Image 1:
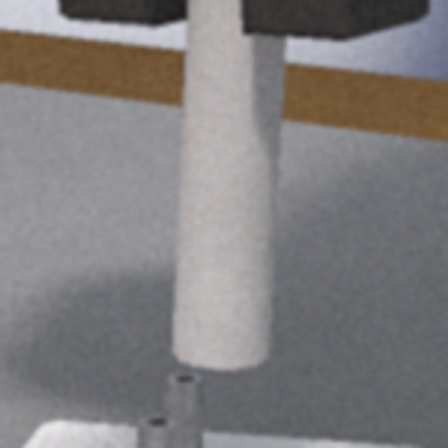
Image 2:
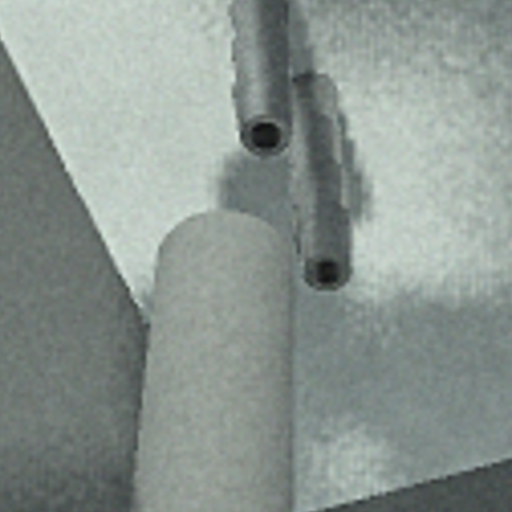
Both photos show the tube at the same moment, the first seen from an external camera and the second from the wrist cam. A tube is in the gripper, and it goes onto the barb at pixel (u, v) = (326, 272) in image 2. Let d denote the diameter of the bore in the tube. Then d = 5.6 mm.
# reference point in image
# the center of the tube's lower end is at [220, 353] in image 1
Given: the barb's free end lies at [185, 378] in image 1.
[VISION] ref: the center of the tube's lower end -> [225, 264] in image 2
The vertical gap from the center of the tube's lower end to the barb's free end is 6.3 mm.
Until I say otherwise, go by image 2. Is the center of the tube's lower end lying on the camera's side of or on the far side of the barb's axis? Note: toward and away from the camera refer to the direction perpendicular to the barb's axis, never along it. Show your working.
Image 2: leading end at [225, 264], barb at [326, 272]
Image 1: leading end at [220, 353], barb at [185, 378]
Let g be the gap along the axis, d the offset away from image 2's camera, and s the offset to the right in image 2
s ≈ -8.2 mm
In image 2 it looks -1.2 mm out along the axis: 0.63 g + 0.78 d + 0.03 s = -1.2
In image 1 it looks 2.8 mm out along the axis: 0.94 g + 0.29 d + 0.17 s = 2.8
Solving: g = 6.4 mm, d = -6.4 mm
Answer: camera's side
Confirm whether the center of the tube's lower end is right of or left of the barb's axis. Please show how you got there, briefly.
Leading end at [225, 264], barb at [326, 272]
Gap along the axis ≈ 6.3 mm
Pushed straight on, it lands at [224, 214]
Its miss has a component of 99.3 px left
Scale that way ≈ 12.17 px/mm
Offset = 99.3 / 12.17 = 8.2 mm
Answer: left
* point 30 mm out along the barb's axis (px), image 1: [187, 129]
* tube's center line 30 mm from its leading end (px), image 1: [233, 94]
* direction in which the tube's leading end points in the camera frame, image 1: [-0.06, 0.98, 0.18]
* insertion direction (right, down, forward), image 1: [-0.02, 0.99, 0.16]
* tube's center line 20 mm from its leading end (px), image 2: [215, 447]
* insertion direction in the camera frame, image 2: [0.04, -0.47, 0.88]
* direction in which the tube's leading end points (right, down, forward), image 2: [0.08, -0.46, 0.88]
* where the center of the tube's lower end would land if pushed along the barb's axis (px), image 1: [219, 407]
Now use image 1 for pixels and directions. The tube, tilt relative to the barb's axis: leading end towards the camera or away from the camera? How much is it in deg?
away, 1°
